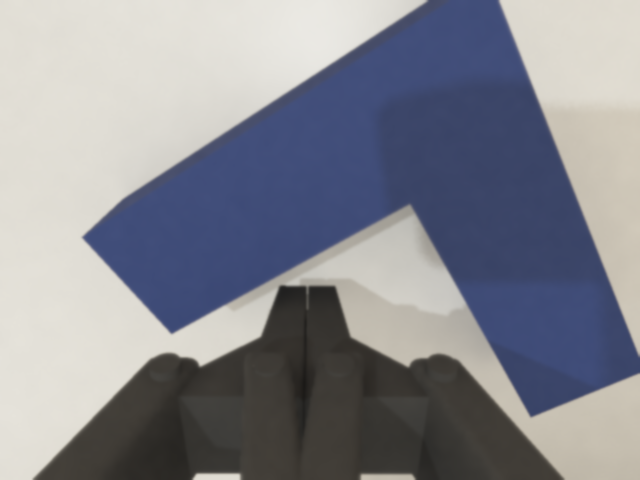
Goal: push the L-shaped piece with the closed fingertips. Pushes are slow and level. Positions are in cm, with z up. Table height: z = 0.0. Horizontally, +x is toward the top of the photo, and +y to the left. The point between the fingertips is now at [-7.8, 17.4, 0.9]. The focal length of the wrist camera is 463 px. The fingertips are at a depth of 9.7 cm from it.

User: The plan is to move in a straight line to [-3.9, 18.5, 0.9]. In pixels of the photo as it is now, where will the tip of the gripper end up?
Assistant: [244, 131]

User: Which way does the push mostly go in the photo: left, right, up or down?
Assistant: up

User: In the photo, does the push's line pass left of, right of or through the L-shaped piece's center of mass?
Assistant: Left of it

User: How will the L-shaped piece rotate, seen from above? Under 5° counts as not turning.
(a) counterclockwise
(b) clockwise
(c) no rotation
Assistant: b
